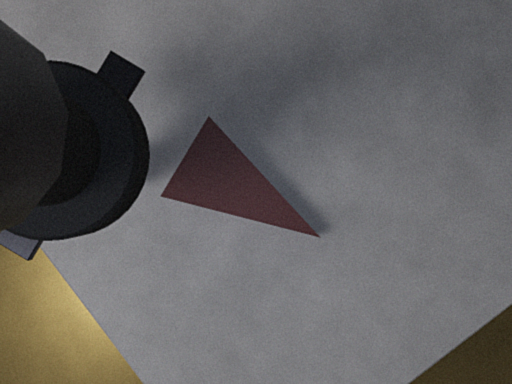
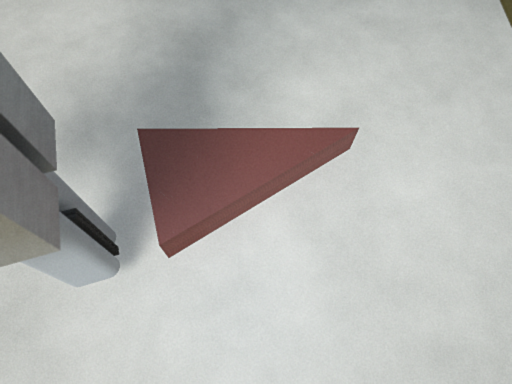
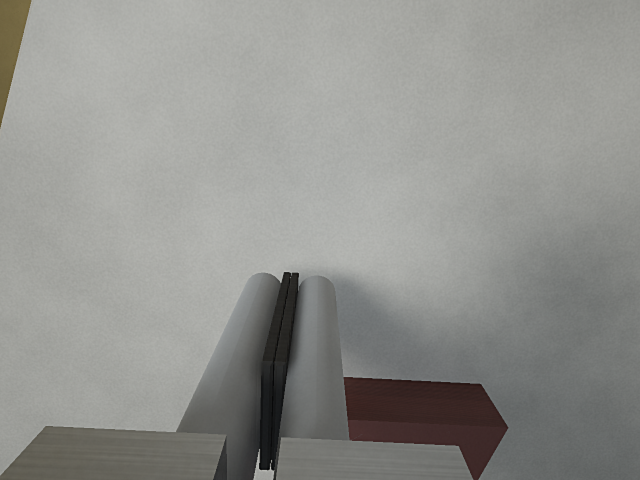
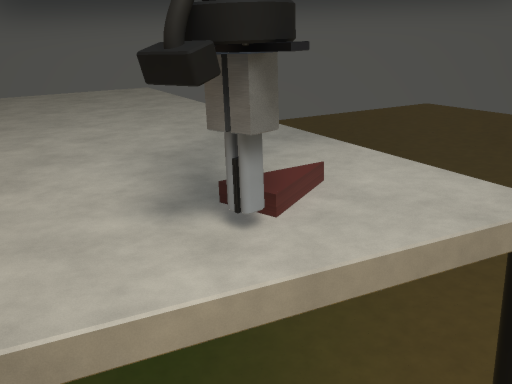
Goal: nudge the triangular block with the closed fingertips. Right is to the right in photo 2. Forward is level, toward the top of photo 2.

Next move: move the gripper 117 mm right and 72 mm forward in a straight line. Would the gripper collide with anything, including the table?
Yes
